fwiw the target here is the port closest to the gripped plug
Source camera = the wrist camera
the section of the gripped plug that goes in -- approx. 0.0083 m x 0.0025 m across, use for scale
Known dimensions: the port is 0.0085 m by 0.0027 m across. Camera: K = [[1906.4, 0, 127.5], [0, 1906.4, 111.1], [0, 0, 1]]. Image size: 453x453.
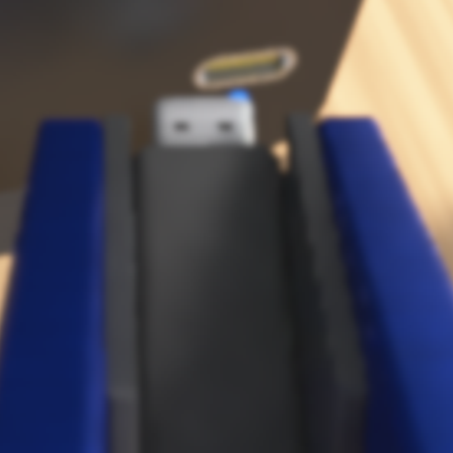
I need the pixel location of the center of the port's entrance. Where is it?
[245, 68]

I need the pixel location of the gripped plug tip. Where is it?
[201, 107]

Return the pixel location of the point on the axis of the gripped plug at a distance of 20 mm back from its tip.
[211, 299]

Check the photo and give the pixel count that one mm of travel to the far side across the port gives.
6.8

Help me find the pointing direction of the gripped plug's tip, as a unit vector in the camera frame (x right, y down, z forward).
[-0.01, -0.74, 0.67]

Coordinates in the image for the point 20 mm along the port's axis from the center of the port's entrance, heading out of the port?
[334, 246]

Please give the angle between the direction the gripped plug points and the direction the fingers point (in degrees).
20

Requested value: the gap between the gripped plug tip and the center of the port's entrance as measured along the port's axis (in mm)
4.4

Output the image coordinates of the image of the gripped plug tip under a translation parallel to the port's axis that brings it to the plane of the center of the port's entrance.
[183, 69]

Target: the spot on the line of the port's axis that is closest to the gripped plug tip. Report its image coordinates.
[263, 105]

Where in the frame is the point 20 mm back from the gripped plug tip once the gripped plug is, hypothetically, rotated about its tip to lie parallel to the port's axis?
[290, 294]

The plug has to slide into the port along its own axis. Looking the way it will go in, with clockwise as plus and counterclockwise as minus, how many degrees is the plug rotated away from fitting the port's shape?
-10°

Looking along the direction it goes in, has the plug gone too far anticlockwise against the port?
Yes

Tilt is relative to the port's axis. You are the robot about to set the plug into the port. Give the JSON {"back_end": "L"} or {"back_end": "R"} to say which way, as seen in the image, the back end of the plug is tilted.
{"back_end": "L"}

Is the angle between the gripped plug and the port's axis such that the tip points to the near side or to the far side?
far side

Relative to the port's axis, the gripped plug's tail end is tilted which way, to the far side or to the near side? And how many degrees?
9° to the near side

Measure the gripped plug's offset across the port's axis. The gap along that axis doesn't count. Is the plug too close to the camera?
Yes.

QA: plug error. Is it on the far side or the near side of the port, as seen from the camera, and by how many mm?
Near side, 3.8 mm

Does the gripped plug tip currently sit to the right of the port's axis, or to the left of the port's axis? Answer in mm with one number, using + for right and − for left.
-4.8

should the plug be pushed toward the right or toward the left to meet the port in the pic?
toward the right

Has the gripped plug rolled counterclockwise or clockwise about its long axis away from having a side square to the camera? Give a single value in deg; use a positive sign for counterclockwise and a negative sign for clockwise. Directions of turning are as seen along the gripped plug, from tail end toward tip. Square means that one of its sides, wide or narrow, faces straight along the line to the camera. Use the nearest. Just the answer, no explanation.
-4

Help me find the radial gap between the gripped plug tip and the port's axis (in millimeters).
6.1
